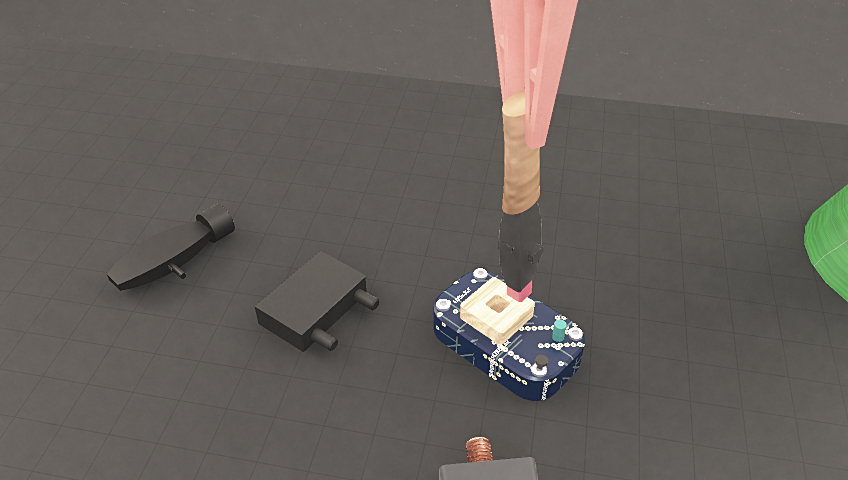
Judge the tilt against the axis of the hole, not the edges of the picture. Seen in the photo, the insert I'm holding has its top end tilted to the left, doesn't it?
Yes
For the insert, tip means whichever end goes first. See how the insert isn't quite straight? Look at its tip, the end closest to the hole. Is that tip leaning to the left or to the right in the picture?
Right
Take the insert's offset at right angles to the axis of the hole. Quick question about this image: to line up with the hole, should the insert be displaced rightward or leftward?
It should be displaced leftward.
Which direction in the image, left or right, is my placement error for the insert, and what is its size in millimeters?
Right, 7.1 mm
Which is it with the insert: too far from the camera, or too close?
Too close to the camera, 5.2 mm.
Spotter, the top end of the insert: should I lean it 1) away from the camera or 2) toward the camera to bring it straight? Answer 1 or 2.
1
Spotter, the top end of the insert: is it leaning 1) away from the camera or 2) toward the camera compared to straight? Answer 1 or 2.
2
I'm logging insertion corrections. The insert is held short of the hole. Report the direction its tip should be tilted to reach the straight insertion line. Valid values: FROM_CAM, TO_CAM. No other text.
TO_CAM
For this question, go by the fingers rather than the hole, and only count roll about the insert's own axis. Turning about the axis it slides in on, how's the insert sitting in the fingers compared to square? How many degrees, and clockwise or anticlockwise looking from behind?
26 degrees anticlockwise
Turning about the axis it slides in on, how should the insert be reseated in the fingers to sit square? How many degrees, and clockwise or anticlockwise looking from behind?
26 degrees clockwise
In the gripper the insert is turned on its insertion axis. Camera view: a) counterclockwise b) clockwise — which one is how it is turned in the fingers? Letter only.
a
